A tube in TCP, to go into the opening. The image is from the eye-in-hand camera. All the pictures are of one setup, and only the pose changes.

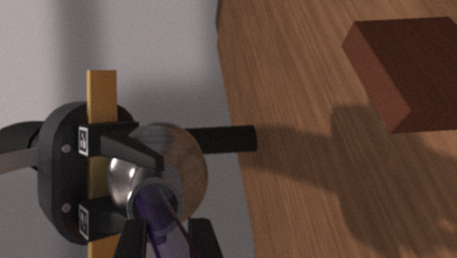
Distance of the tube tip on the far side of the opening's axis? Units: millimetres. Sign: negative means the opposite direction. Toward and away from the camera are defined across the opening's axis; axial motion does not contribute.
-11
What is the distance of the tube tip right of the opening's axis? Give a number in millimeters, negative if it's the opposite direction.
-2
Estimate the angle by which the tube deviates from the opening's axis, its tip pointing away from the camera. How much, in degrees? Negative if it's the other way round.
2
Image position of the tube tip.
(150, 198)
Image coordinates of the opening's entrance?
(155, 207)
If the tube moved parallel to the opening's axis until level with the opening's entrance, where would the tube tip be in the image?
(152, 180)

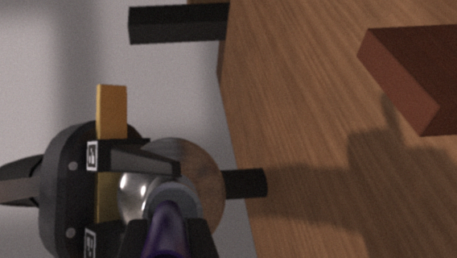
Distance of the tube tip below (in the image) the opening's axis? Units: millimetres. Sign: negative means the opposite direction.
-2
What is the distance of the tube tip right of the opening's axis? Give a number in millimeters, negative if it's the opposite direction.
-2
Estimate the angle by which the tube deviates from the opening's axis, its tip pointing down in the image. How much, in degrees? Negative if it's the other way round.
5
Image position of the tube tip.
(168, 215)
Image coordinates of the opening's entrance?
(172, 215)
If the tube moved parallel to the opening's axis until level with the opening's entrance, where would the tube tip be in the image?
(168, 209)

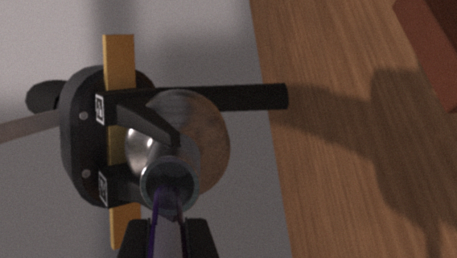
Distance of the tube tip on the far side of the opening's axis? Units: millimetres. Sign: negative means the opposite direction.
-1
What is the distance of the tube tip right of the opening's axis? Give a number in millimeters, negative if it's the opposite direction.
0
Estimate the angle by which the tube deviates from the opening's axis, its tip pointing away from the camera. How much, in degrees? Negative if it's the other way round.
9
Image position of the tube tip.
(167, 197)
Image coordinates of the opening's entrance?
(169, 186)
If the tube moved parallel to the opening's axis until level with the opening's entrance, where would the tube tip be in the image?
(169, 184)

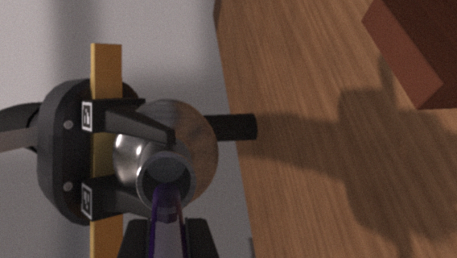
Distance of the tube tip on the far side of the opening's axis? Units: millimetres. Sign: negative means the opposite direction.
2
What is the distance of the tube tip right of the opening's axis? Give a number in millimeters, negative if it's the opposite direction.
0
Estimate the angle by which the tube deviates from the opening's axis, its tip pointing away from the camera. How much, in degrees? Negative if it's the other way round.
0
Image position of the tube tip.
(166, 196)
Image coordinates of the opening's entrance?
(166, 182)
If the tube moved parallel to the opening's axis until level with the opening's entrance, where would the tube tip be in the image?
(166, 187)

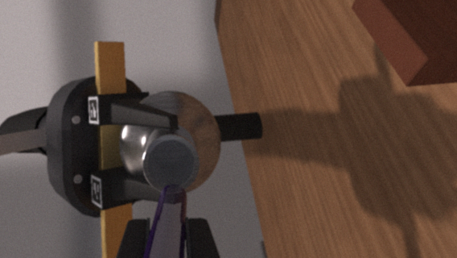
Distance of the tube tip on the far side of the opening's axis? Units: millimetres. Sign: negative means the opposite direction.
8
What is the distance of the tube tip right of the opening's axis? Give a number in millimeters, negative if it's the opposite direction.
0
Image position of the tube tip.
(173, 197)
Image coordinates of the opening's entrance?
(171, 163)
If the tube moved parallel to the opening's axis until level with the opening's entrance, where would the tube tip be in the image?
(172, 183)

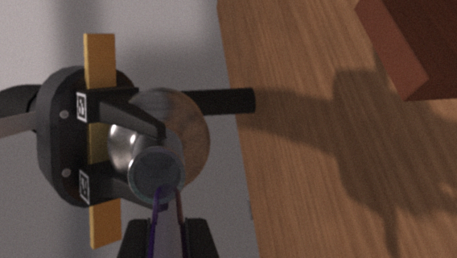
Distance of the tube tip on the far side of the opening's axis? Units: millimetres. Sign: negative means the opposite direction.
2
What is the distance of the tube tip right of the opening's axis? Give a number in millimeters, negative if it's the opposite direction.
4
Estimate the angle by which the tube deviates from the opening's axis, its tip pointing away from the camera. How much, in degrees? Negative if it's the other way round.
7
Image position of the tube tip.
(167, 197)
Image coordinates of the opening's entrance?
(157, 175)
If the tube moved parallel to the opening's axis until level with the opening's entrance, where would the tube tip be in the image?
(167, 180)

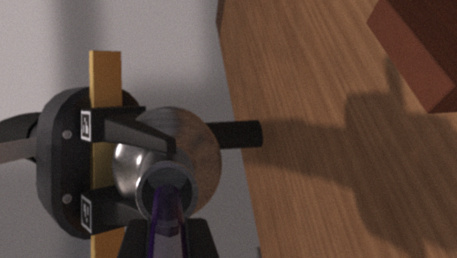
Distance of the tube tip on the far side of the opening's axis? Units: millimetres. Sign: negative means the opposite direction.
0
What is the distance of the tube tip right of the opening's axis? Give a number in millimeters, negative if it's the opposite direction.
0
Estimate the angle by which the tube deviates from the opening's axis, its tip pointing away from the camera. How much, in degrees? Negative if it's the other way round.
0
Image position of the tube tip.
(167, 197)
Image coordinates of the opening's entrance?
(167, 194)
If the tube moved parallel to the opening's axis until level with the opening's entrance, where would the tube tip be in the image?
(167, 194)
